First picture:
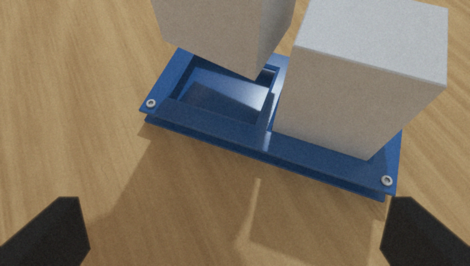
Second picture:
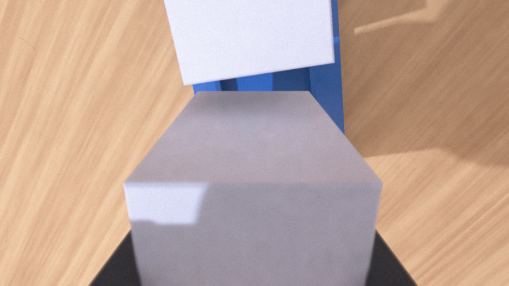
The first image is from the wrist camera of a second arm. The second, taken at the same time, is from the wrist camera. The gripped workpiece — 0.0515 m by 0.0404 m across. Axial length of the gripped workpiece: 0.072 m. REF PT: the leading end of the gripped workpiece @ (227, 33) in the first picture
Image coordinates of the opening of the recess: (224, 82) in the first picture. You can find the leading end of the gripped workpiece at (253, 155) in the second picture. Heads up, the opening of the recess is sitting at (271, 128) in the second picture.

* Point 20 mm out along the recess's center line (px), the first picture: (222, 58)
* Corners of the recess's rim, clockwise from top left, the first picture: (197, 46), (276, 69), (255, 124), (168, 96)
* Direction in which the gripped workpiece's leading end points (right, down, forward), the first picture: [0.00, 0.44, 0.90]
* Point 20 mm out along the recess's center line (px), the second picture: (272, 143)
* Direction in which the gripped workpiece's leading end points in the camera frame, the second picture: [0.00, -0.36, 0.93]
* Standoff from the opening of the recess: 30 mm
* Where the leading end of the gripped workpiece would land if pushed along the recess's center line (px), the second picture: (255, 130)
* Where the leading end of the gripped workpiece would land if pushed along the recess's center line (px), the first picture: (228, 72)
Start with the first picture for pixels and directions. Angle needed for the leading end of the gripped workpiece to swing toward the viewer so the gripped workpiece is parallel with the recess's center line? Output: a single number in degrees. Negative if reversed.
2
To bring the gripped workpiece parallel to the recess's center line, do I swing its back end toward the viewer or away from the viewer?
Away
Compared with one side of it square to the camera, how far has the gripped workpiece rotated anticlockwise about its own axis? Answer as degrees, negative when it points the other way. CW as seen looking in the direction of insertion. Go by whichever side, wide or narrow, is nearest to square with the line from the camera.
-31
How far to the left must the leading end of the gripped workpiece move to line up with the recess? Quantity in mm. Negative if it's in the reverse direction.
3
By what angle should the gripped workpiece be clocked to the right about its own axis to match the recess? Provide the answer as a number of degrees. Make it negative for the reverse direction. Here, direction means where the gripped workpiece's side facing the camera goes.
9
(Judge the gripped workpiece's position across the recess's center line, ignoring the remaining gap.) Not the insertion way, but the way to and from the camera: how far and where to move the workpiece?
7 mm closer to the camera
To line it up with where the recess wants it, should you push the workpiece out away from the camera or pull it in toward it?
Pull in
